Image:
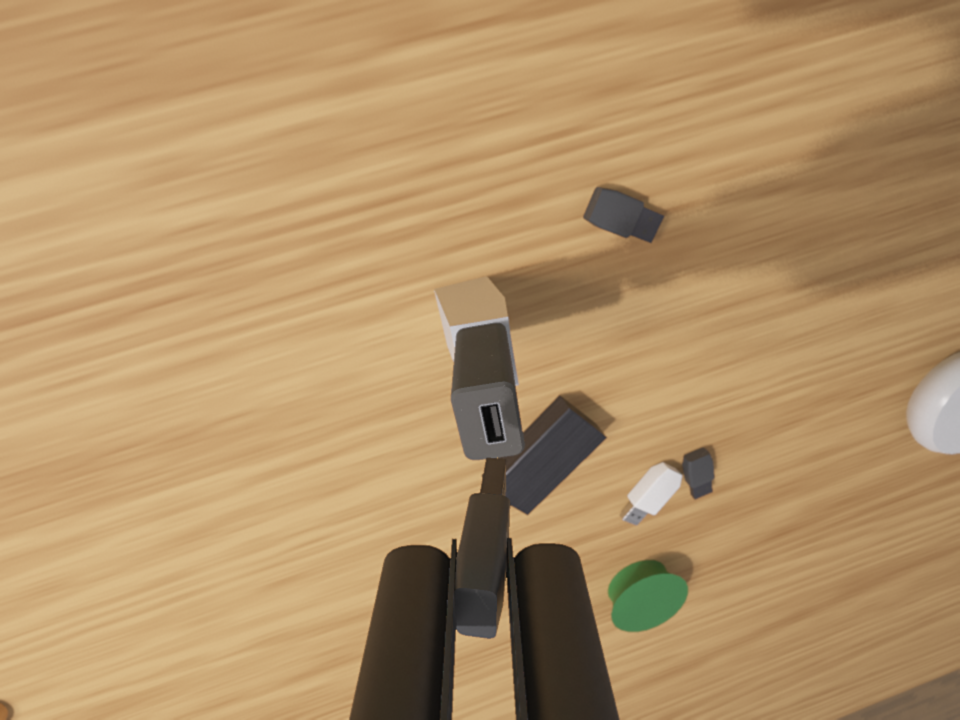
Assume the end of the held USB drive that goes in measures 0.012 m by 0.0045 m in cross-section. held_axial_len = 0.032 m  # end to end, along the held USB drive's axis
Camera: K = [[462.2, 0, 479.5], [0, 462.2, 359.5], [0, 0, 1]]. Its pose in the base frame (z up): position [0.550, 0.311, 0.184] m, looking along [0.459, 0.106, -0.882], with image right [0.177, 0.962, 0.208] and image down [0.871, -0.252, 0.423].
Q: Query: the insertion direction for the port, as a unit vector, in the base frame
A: [0.00, 0.20, -0.98]

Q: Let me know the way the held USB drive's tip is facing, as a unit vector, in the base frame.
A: [0.00, 0.34, -0.94]

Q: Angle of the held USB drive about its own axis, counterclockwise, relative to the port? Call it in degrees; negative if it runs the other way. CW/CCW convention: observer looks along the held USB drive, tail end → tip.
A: -10

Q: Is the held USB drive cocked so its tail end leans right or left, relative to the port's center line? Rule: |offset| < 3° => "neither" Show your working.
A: Tip at [496, 477]
30 mm back along its center line: [477, 603]
If it were straight, that would be at [503, 602]
The difference has a component of 26.3 px left
At about 5.96 px/mm, that's 26.3 / 5.96 = 4.4 mm
Its tail end leans asin(4.4 / 30) = 8° that way, so its tip points right
Final answer: left

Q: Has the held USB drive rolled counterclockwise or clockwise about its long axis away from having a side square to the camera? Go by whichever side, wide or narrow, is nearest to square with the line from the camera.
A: counterclockwise

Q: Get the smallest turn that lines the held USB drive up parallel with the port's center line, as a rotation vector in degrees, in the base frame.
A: [-9, 0, 0]

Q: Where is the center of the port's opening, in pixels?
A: [492, 423]

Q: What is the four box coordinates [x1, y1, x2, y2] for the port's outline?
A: [479, 403, 505, 443]

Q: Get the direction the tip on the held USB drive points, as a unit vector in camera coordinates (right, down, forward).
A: [0.13, -0.49, 0.86]

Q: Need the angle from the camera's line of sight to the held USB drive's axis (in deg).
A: 44°

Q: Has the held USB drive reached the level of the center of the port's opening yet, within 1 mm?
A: no

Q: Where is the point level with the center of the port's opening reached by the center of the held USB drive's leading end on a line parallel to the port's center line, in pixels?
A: [492, 423]

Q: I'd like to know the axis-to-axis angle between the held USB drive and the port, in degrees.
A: 9°
